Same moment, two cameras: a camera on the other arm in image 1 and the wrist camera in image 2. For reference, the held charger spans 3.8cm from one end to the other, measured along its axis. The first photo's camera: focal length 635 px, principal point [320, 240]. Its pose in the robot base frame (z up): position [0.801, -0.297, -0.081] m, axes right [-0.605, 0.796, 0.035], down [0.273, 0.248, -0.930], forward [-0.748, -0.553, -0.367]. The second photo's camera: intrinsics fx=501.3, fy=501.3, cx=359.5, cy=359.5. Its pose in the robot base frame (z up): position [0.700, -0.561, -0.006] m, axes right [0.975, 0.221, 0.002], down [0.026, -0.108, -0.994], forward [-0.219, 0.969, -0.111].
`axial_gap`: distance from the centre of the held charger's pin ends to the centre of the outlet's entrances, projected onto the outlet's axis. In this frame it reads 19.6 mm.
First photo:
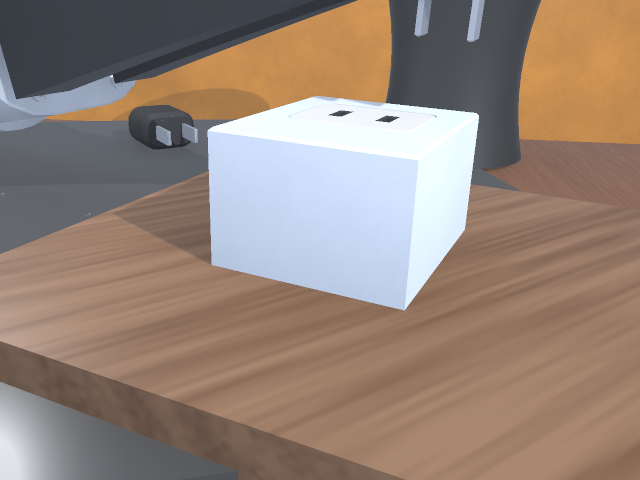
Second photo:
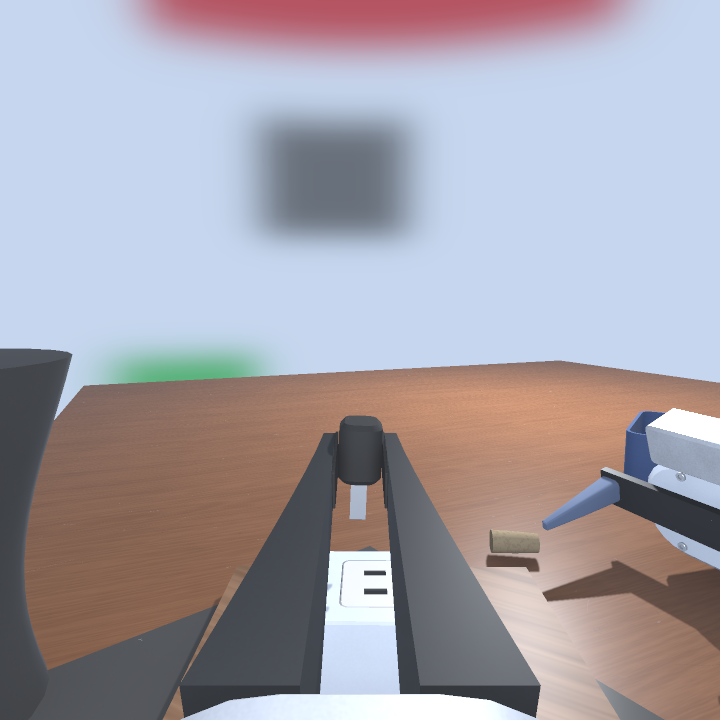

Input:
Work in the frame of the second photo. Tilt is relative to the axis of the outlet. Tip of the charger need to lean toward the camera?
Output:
No

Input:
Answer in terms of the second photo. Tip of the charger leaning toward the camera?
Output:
Yes

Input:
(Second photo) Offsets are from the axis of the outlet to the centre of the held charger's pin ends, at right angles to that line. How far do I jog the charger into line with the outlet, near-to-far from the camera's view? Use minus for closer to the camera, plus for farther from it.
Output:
-17.3 mm

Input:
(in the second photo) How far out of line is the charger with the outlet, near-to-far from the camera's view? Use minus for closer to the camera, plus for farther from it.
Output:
+17.3 mm

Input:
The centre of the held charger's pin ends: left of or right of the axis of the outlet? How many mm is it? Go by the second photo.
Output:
Left, 7.0 mm

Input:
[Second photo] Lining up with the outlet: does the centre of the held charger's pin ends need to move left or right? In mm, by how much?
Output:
Right, 7.0 mm

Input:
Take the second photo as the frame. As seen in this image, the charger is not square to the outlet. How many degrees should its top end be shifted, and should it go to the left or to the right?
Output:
2.1 degrees, to the left

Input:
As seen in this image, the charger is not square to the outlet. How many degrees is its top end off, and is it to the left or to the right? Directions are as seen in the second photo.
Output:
2.1 degrees, to the right

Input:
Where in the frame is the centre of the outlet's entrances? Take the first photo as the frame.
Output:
[364, 116]

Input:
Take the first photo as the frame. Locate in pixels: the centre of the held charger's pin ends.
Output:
[446, 38]

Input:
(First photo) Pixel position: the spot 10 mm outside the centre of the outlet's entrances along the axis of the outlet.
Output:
[366, 75]

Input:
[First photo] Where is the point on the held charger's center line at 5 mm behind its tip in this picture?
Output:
[449, 16]

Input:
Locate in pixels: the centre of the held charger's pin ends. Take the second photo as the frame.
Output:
[357, 513]

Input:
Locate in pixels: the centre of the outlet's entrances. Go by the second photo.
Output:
[375, 581]

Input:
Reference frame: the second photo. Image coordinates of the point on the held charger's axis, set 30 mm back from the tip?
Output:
[360, 440]

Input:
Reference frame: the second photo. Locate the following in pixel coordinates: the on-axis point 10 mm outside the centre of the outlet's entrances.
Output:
[375, 556]

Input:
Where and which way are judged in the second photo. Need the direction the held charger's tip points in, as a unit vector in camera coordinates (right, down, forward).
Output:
[-0.04, 1.00, 0.07]

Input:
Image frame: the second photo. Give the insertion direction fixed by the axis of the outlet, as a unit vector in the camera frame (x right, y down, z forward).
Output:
[0.00, 0.99, 0.11]

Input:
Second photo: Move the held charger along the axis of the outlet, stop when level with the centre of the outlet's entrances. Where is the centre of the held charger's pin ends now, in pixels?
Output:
[357, 558]

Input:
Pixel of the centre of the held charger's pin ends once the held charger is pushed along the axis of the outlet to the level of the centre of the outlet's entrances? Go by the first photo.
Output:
[438, 119]

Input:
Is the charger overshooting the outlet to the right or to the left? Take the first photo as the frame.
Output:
right

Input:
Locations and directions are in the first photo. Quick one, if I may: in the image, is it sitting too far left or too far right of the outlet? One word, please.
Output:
right
